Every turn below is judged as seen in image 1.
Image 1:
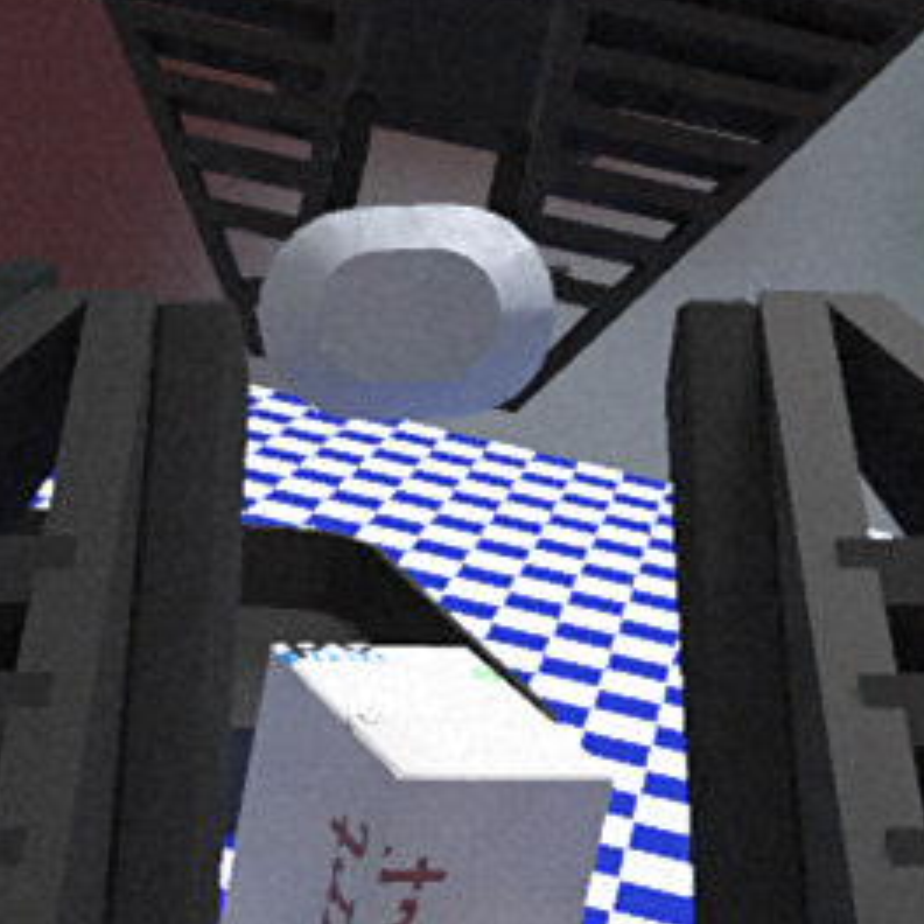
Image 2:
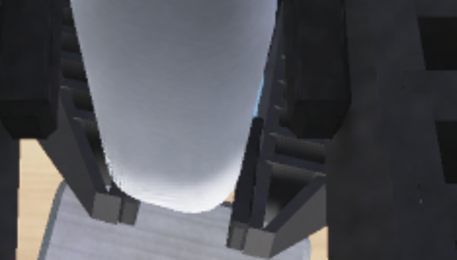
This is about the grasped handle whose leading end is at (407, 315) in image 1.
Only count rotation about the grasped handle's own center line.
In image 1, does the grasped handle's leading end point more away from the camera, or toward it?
Toward
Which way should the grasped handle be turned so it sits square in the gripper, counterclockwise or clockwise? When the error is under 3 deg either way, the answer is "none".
Clockwise
